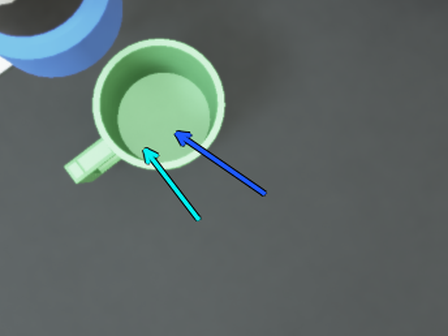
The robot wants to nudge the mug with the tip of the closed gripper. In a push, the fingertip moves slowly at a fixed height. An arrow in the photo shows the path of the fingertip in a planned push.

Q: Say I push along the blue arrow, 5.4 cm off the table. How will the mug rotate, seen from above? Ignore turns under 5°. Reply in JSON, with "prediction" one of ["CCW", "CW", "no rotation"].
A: {"prediction": "no rotation"}
